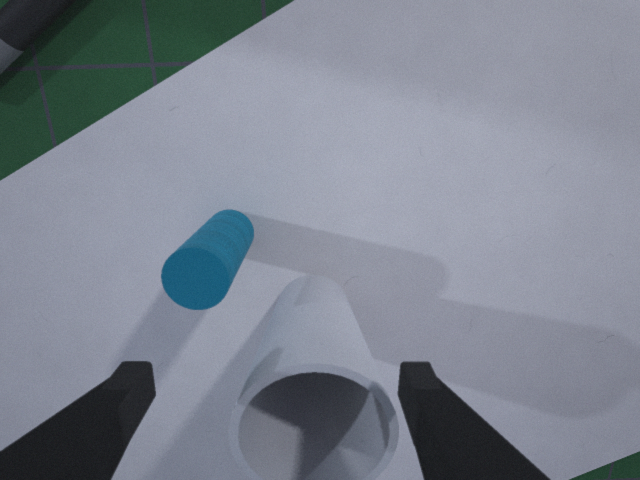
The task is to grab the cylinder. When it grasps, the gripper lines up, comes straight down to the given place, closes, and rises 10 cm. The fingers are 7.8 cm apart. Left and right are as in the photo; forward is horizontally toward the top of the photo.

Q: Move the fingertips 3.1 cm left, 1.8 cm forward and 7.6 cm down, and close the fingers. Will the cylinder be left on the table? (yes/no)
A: no
